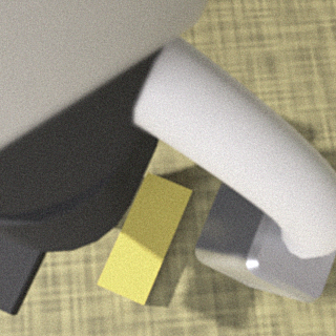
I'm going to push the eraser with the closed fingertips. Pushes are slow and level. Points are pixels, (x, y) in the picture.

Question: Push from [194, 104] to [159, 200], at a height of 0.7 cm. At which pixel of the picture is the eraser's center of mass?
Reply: [145, 238]

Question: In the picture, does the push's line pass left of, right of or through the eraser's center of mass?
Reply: Through it

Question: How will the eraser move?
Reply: It slides along with almost no turn.
